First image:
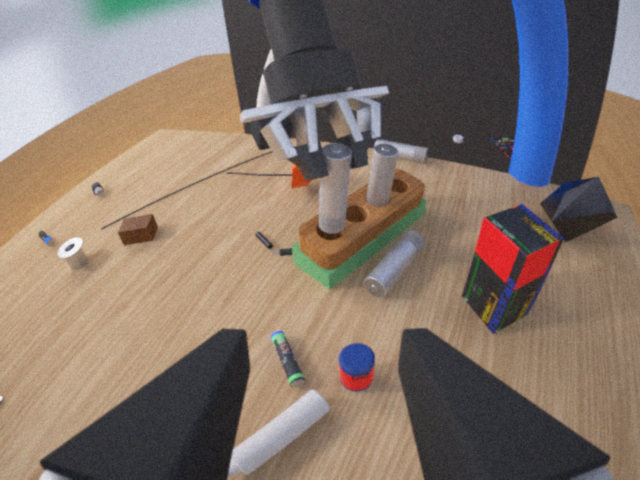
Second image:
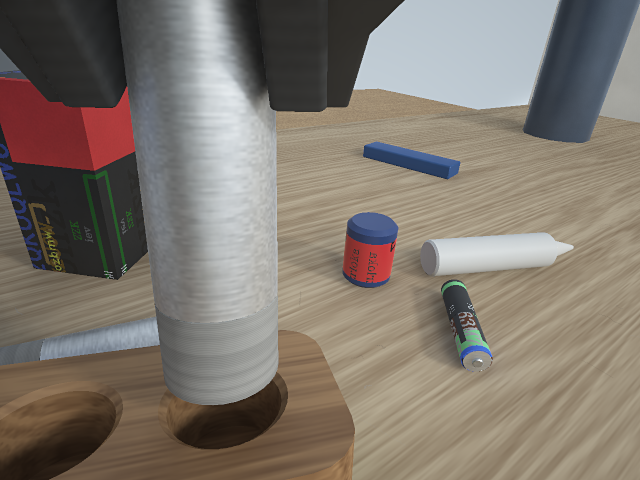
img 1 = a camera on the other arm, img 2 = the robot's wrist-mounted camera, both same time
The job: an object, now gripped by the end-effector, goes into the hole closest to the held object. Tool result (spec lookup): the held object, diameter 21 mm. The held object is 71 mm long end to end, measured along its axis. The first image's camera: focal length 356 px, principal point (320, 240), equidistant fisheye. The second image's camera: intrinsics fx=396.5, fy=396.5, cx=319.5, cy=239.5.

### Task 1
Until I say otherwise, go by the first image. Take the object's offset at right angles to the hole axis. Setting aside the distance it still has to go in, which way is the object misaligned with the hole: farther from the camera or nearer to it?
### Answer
Nearer

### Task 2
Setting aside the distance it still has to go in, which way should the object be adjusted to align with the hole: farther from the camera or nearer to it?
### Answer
Farther

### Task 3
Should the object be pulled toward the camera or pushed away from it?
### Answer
pushed

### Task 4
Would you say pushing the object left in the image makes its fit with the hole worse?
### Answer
No
